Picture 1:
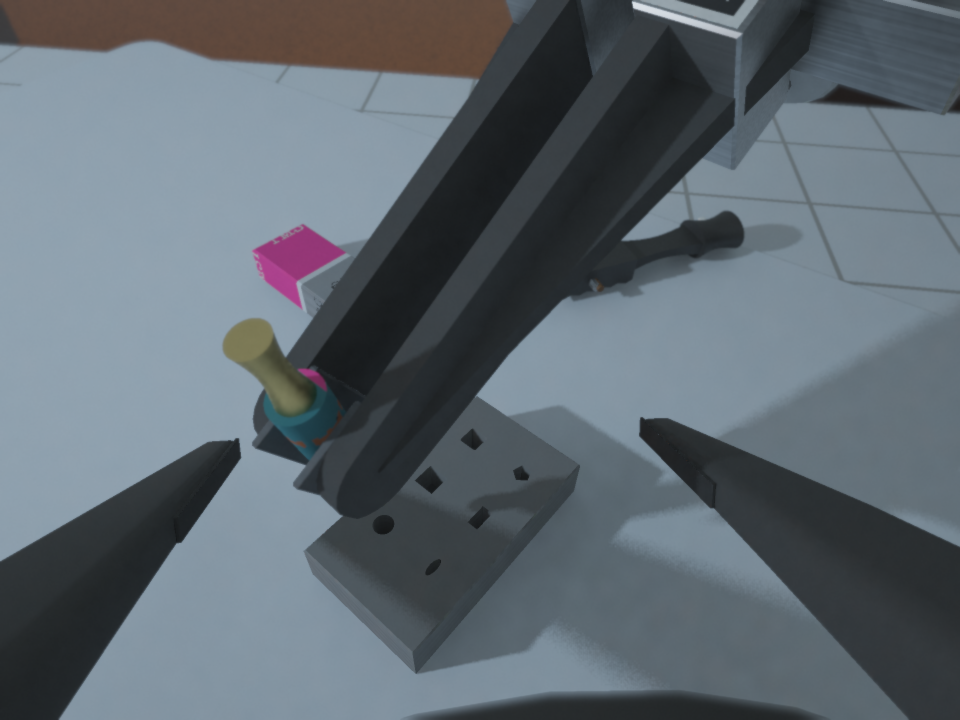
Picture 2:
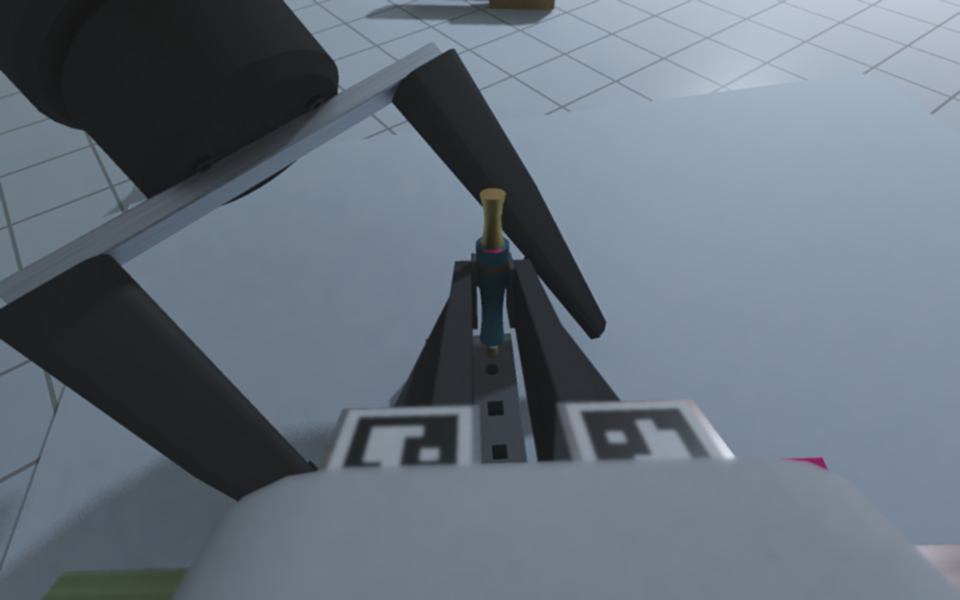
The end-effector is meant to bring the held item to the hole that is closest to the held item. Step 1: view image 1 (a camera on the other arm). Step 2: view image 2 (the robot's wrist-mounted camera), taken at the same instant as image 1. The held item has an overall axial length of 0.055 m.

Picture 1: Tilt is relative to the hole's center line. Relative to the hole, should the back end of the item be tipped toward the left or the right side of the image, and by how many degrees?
Toward the right side, 12 degrees
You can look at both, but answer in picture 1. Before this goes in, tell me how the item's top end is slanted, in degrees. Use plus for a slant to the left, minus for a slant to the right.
+12°
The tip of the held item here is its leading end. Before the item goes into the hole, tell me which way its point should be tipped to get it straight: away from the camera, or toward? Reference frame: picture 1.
Toward
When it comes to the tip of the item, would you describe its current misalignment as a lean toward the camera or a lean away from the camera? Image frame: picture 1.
Away
